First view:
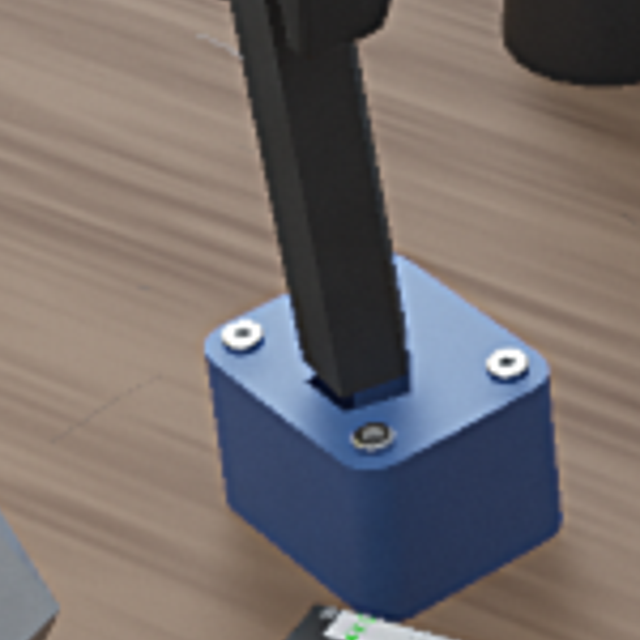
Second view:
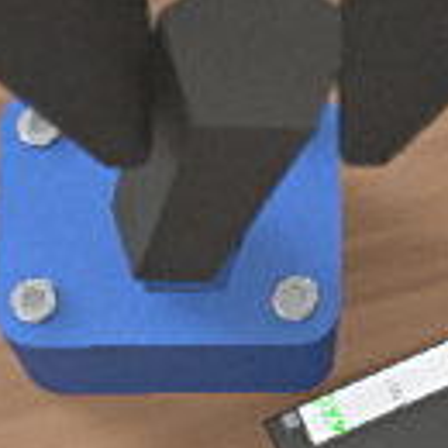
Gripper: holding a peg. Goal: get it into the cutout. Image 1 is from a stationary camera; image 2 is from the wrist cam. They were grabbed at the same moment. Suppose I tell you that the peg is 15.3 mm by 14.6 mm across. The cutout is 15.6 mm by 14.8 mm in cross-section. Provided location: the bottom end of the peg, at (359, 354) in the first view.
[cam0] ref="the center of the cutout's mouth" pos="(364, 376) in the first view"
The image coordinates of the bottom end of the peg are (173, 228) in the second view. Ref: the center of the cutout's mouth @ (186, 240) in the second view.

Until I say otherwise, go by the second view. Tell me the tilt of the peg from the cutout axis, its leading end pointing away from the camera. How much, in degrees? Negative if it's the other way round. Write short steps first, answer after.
Leading end at (173, 228)
50 mm back along its center line: (215, 136)
If it were straight, that would be at (141, 68)
The difference has a component of 77.7 px closer to the camera
At about 9.75 px/mm, that's 77.7 / 9.75 = 8.0 mm
Its back end leans asin(8.0 / 50) = 9° that way, so its leading end points farther from the camera
Final answer: 9
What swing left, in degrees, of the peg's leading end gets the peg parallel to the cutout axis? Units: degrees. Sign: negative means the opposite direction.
-6
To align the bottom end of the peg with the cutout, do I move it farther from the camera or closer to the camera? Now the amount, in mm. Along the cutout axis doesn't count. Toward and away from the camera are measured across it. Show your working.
The second view: leading end at (173, 228), cutout at (186, 240)
The first view: leading end at (359, 354), cutout at (364, 376)
Let g be the gap along the axis, d the offset away from the second view's camera, and s the offset to the right in the second view
s ≈ -1.3 mm
In the second view it looks 1.6 mm out along the axis: 0.31 g + 0.95 d + 0.01 s = 1.6
In the first view it looks 3.1 mm out along the axis: 0.8 g + 0.4 d - 0.44 s = 3.1
Solving: g = 2.8 mm, d = 0.8 mm
Final answer: 0.8 mm closer
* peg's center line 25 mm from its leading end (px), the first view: (336, 230)
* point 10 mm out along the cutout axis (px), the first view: (357, 318)
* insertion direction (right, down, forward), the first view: [0.03, 0.87, 0.49]
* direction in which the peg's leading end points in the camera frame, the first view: [0.03, 0.76, 0.65]
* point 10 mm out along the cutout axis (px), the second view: (181, 214)
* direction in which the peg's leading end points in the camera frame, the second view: [-0.14, -0.03, 0.99]
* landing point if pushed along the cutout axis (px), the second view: (175, 235)
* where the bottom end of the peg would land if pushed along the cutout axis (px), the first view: (361, 370)
